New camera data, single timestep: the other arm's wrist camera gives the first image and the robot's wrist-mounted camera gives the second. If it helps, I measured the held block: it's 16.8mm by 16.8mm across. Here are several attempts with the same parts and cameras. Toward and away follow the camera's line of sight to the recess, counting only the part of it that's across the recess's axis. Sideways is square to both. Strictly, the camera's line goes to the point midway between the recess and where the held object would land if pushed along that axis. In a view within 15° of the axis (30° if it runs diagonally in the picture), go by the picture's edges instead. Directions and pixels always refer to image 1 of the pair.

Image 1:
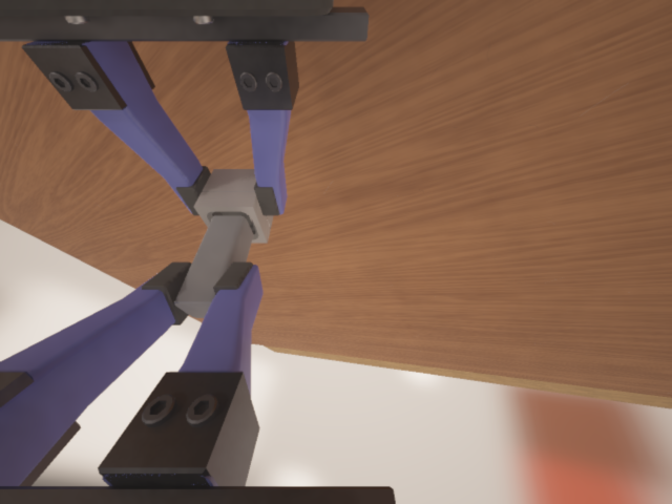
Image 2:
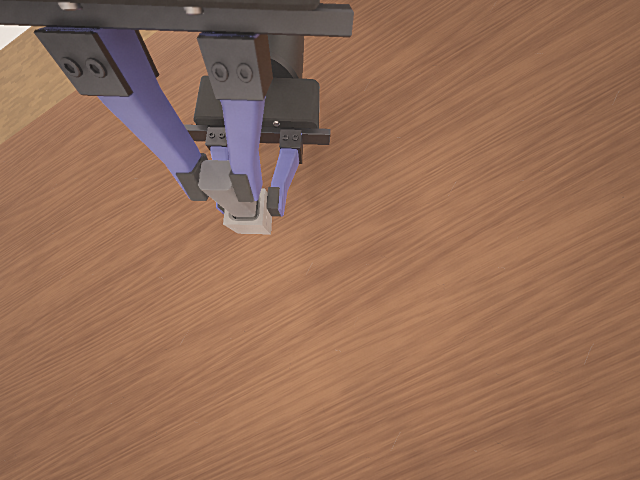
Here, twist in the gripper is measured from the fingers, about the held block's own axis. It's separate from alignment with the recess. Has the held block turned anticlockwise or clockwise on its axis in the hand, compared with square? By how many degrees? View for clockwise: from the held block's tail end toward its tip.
0°

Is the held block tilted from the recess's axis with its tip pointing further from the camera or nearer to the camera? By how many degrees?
0°

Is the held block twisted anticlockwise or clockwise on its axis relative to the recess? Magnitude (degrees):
0°

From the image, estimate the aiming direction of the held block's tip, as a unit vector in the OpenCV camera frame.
[0.00, -0.81, 0.59]

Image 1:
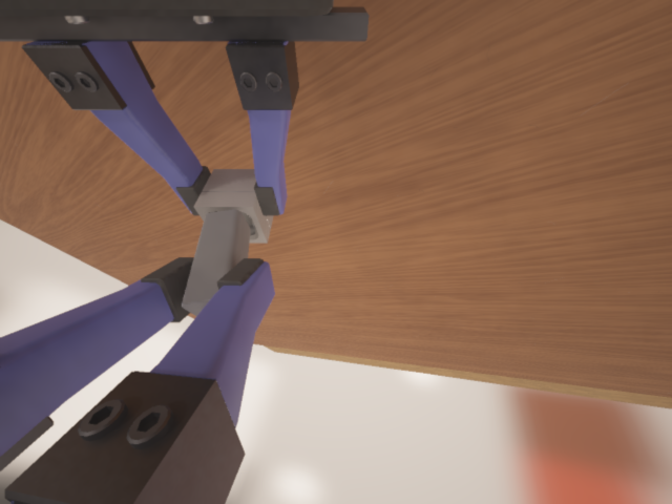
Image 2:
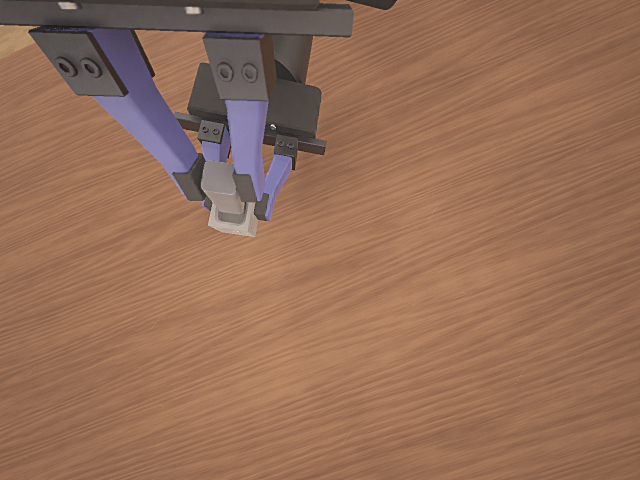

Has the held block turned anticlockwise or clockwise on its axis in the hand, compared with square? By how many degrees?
Clockwise, 4°

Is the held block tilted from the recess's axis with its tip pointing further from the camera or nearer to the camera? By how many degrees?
Further, 5°

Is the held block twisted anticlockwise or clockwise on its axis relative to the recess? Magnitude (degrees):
Anticlockwise, 3°

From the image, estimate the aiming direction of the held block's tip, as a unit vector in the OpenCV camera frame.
[-0.15, -0.80, 0.58]
